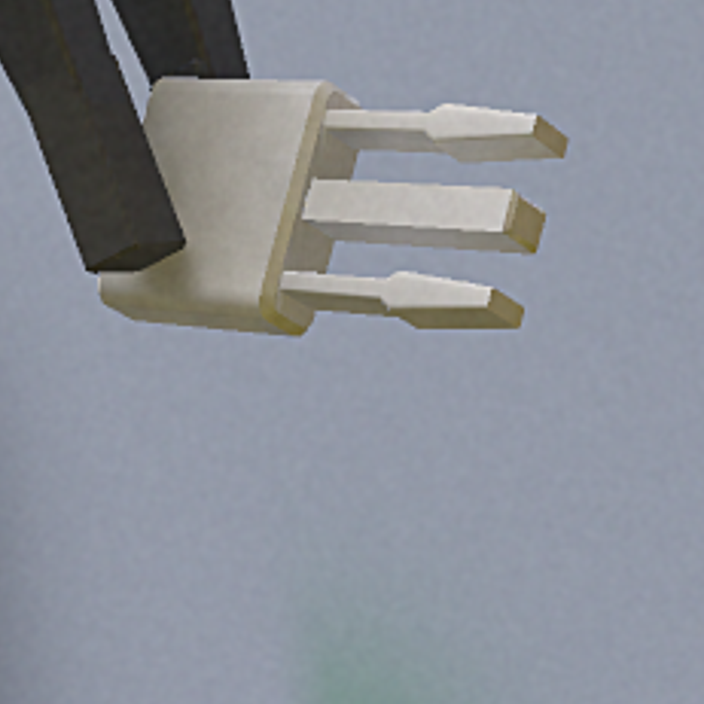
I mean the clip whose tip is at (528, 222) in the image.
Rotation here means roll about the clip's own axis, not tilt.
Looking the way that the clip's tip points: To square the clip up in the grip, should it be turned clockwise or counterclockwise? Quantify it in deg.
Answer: 20 degrees clockwise

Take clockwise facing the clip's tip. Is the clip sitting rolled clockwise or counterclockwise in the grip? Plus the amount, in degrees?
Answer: 20 degrees clockwise

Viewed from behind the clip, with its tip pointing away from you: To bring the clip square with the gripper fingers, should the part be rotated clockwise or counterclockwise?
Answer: clockwise
